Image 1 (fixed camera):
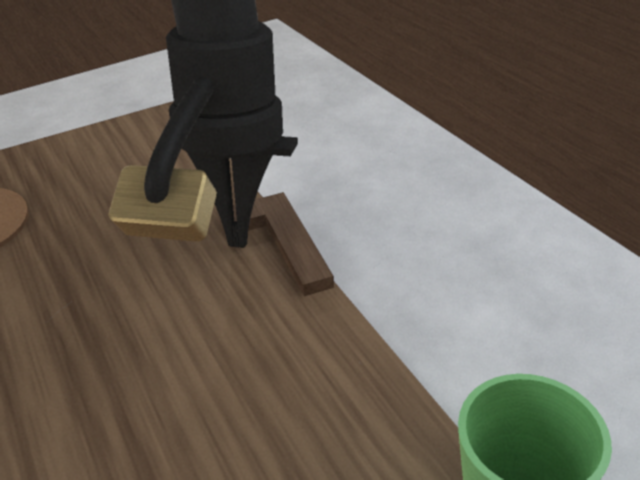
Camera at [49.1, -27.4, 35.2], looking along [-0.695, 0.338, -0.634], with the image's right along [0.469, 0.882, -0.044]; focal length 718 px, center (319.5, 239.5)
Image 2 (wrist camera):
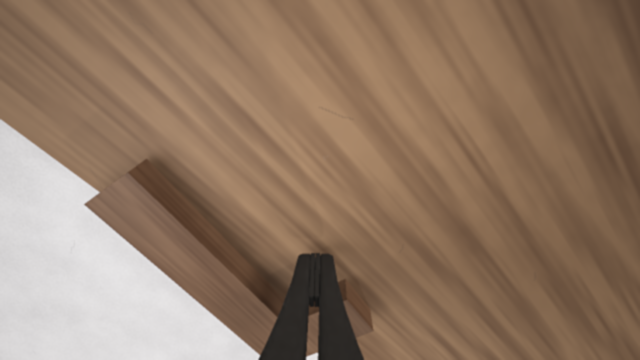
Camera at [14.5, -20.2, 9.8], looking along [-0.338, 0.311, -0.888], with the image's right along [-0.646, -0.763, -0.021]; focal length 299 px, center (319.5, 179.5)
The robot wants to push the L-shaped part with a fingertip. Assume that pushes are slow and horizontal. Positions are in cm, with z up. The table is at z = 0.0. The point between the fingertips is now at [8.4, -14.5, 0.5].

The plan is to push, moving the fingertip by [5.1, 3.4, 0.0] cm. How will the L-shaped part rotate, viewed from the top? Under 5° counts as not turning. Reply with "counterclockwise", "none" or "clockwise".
counterclockwise

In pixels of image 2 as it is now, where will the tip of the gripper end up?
[159, 221]

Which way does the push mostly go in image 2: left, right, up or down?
left

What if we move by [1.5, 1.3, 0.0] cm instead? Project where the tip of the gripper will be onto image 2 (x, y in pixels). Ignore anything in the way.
[267, 250]

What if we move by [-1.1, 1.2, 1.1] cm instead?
[310, 306]
